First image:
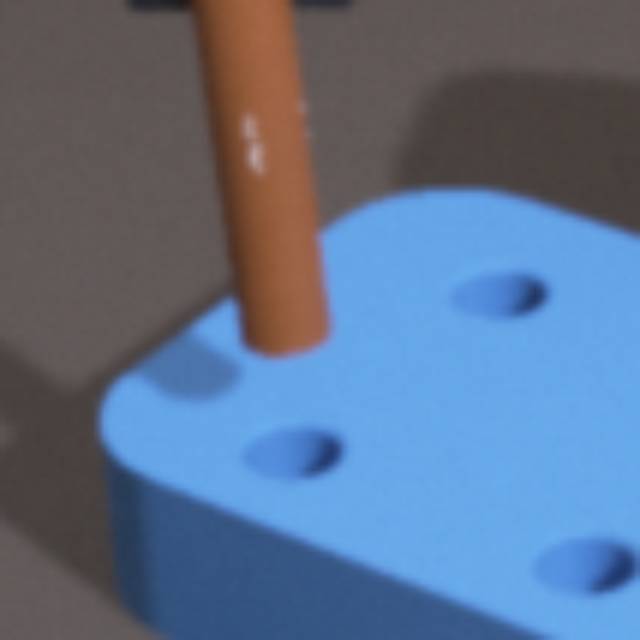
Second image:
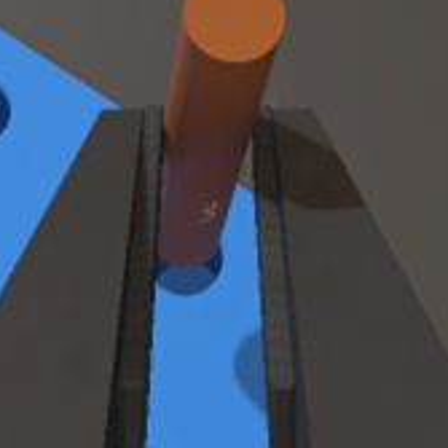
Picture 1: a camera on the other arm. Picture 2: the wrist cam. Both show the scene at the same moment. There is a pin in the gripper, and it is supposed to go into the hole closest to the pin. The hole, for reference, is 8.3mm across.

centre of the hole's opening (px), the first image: [292, 449]
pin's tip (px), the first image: [286, 334]
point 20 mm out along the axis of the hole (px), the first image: [280, 237]
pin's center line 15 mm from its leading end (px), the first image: [262, 166]
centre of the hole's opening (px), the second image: [185, 256]
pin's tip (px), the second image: [184, 230]
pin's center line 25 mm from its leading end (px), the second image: [203, 150]
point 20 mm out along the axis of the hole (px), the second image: [183, 189]
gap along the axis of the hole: 0.0105 m
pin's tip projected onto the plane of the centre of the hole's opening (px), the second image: [186, 263]
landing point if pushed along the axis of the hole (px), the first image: [292, 444]
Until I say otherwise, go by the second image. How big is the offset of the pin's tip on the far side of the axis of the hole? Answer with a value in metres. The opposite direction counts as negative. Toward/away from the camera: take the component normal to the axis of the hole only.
-0.0008
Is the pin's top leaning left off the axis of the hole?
no
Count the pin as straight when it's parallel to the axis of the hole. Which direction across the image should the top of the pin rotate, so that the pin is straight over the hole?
Left
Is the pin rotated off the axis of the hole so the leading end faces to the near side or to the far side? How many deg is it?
far side, 3°
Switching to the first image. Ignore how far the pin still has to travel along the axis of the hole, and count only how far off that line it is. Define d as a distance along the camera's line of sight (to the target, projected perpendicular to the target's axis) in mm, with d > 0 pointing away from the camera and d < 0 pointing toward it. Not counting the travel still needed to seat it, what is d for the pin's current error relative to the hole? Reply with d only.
0.8
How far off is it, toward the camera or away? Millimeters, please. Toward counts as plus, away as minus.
-0.8 mm
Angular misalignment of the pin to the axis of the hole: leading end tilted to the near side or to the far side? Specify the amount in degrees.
near side, 4°
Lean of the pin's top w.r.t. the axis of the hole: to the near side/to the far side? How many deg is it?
far side, 4°
